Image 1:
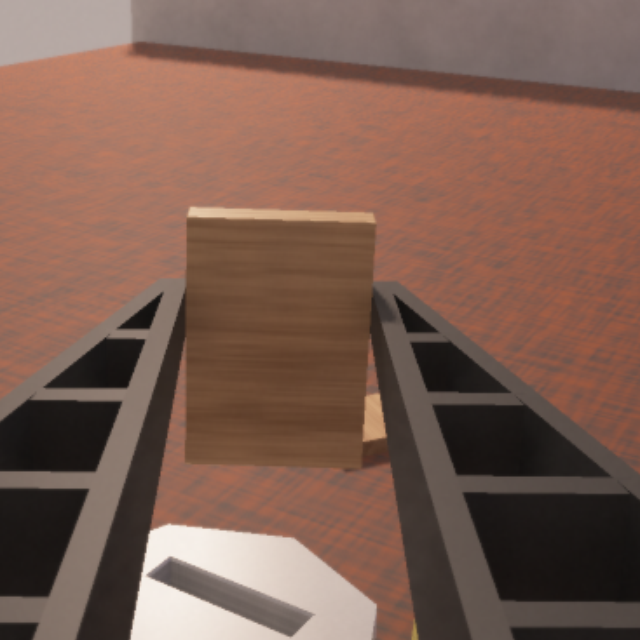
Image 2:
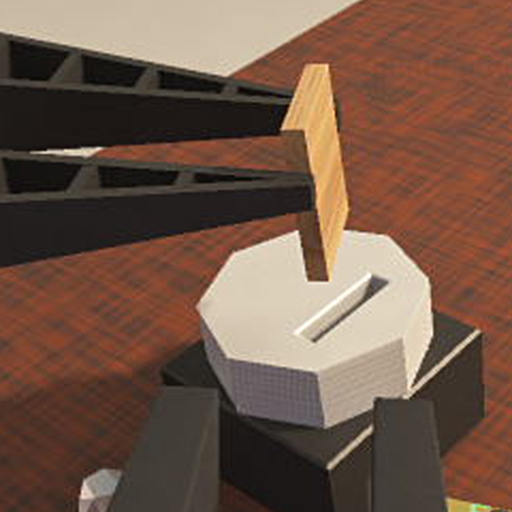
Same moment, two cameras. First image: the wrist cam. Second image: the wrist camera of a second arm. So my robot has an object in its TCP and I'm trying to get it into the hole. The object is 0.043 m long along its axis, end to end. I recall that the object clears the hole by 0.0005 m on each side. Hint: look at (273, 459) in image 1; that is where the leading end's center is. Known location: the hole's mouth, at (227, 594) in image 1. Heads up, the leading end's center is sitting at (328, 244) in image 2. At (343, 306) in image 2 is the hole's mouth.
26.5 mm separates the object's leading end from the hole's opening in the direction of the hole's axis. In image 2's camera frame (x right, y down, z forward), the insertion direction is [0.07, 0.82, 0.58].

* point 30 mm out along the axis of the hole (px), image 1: (227, 440)
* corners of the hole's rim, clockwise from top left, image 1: (148, 575), (170, 557), (311, 614), (291, 635)
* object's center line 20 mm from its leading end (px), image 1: (277, 349)
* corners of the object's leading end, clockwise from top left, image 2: (328, 210), (348, 210), (329, 281), (307, 281)
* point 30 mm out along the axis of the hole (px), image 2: (331, 215)
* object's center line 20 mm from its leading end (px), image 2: (318, 178)
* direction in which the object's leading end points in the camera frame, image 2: [0.08, 0.80, 0.59]
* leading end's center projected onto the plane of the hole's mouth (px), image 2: (339, 325)
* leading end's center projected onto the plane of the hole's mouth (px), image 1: (271, 594)
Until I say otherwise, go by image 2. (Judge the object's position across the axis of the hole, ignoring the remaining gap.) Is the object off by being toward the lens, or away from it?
Toward the lens, 7 mm.
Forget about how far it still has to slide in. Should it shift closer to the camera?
No
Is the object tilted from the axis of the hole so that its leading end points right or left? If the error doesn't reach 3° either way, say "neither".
neither
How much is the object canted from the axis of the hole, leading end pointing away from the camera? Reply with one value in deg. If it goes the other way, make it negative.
+1
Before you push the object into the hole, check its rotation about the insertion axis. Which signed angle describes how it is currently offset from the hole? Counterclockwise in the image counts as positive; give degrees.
+32°
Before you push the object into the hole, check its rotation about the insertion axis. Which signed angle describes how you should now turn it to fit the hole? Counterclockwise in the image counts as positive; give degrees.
-32°
